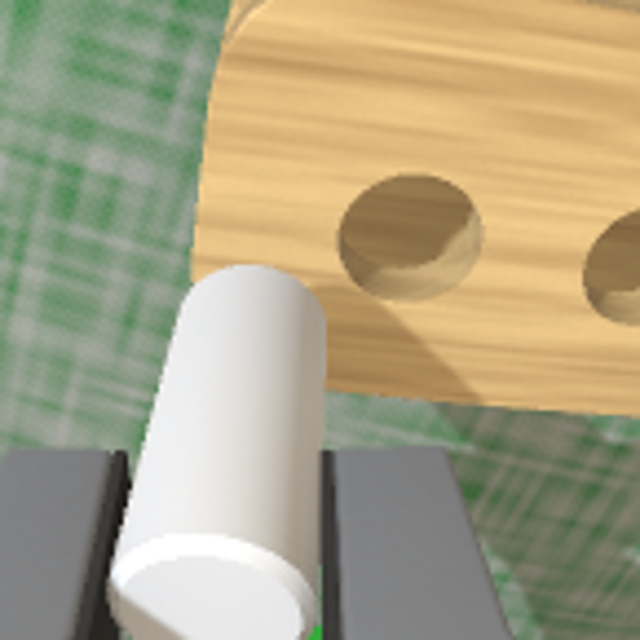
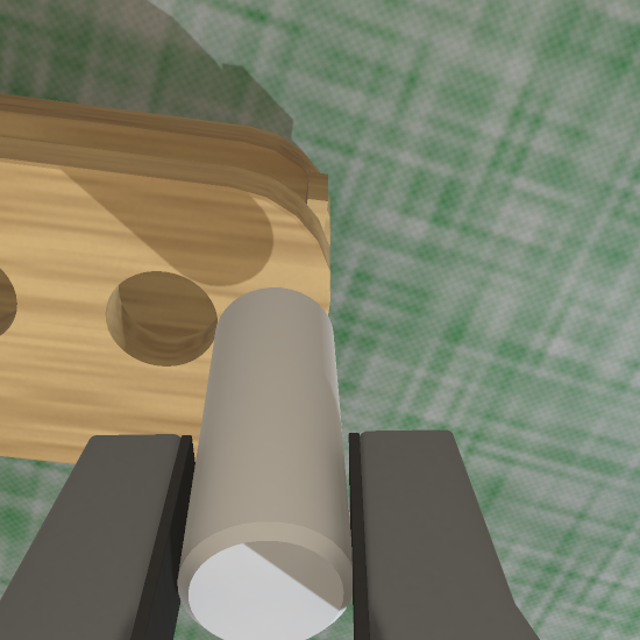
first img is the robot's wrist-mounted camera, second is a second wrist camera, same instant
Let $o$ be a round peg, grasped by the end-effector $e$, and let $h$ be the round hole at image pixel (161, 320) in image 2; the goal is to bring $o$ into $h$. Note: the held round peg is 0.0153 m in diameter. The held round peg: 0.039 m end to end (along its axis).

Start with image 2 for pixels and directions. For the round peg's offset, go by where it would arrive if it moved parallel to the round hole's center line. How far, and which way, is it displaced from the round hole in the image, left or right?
15.4 mm right
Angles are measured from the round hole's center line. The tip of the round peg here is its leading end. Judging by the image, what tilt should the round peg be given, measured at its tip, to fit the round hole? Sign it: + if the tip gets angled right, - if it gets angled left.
3°
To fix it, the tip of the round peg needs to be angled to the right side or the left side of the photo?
It needs to be angled to the right side.
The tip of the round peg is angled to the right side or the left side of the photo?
It is angled to the left side.
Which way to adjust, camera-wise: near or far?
Far.
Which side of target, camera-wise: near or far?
Near.
